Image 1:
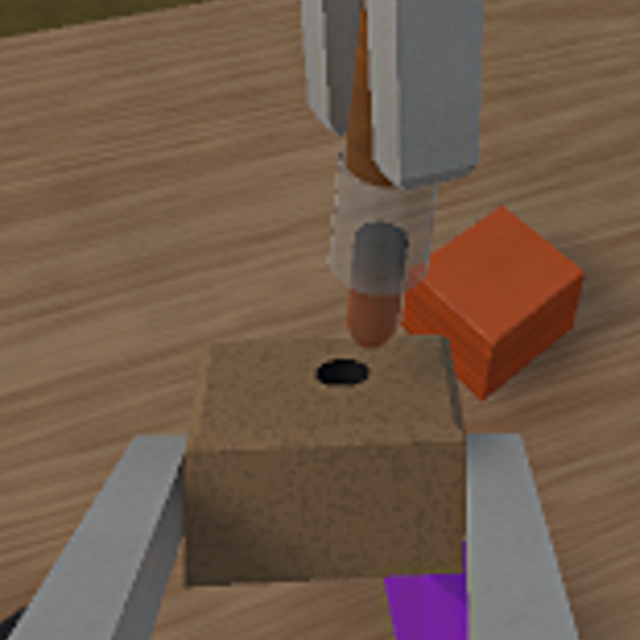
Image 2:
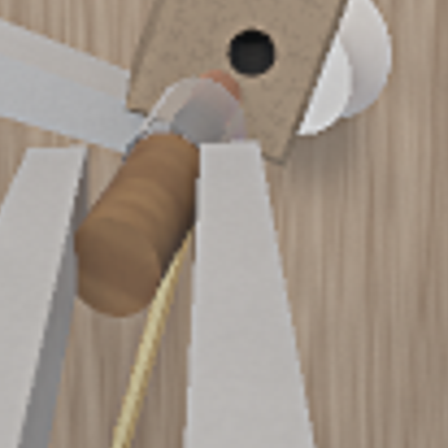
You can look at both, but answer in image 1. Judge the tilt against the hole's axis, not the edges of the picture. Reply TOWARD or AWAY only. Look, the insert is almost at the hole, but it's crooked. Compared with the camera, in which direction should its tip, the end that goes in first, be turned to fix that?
TOWARD
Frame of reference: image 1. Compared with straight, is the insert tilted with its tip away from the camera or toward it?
It's tilted with its tip away from the camera.
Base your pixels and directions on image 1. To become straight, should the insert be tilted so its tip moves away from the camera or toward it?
It should be tilted so its tip moves toward the camera.
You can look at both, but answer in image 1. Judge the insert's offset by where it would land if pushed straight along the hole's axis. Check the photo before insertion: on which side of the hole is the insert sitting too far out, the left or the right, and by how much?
The right, 3.0 mm
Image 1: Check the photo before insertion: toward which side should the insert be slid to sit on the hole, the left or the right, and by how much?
The left, 3.0 mm
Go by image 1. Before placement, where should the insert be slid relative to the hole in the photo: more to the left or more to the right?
It should be slid more to the left.
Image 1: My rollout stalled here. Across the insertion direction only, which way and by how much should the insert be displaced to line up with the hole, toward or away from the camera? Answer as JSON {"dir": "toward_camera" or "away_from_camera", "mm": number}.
{"dir": "away_from_camera", "mm": 2.7}
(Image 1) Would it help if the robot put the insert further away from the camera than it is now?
Yes
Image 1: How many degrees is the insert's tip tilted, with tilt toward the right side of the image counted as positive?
-4.6°
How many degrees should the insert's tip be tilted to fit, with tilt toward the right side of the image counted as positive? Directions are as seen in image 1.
4.6°
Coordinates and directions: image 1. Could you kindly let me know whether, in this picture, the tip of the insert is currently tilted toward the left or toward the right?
The tip is tilted toward the left.
